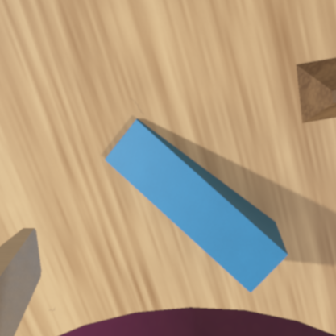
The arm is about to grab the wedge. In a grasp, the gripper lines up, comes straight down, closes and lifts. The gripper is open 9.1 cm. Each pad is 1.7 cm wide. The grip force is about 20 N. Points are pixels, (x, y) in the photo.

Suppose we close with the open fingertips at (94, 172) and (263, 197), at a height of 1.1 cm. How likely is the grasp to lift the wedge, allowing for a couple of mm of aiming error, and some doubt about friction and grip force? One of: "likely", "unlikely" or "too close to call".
unlikely
